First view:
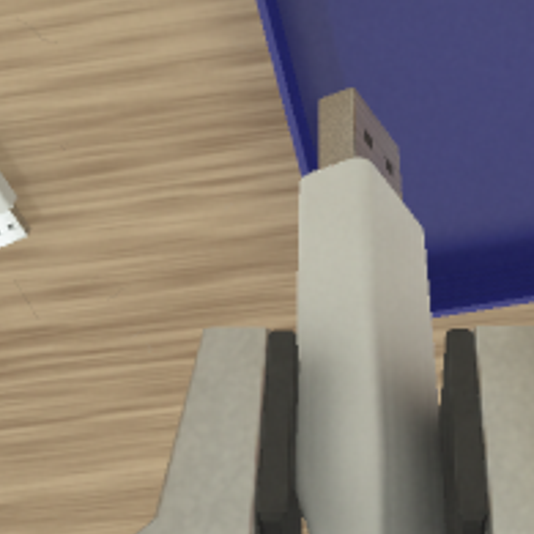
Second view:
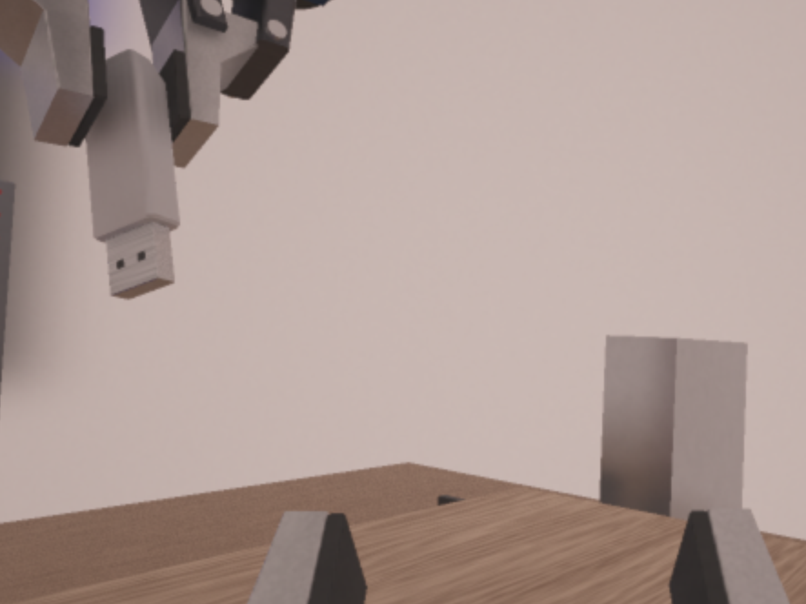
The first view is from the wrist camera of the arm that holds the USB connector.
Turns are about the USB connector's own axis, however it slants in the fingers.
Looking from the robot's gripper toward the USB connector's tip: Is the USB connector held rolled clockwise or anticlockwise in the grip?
Anticlockwise

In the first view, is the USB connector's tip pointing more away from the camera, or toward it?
Away

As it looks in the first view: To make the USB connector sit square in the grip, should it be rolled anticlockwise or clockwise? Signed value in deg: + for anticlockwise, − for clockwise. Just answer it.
-26
